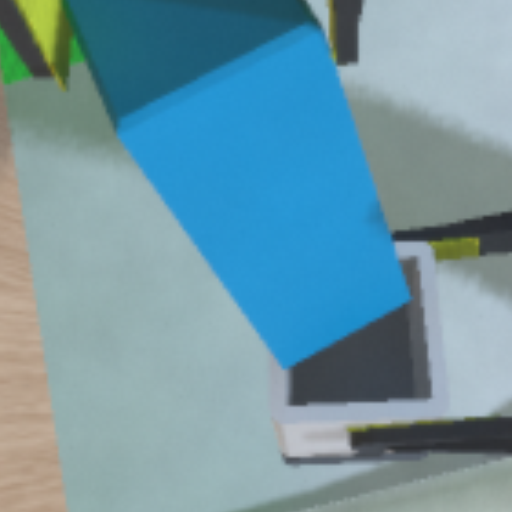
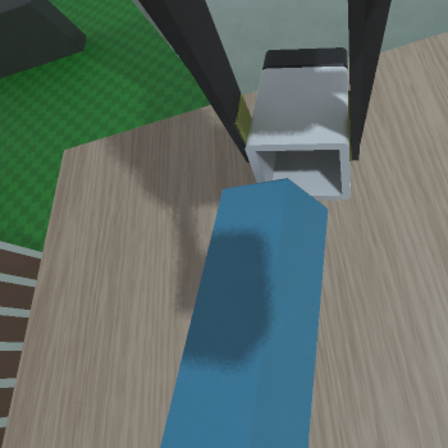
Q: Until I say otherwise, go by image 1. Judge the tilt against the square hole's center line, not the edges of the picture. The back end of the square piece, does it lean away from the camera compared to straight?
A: Yes

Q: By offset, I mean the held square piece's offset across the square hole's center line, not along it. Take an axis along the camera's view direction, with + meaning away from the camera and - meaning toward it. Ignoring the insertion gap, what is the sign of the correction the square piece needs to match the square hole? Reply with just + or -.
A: -

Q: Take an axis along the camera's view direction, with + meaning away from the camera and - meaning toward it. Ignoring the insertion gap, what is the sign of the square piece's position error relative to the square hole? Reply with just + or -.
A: +

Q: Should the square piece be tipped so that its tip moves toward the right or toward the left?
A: Its tip should move toward the left.

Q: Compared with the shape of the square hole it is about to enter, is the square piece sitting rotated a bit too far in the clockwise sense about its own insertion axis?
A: No

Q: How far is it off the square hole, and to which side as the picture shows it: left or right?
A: 7.9 mm to the left

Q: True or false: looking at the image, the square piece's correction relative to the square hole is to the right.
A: True

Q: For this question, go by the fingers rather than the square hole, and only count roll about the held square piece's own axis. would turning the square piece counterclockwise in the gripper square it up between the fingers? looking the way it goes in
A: no
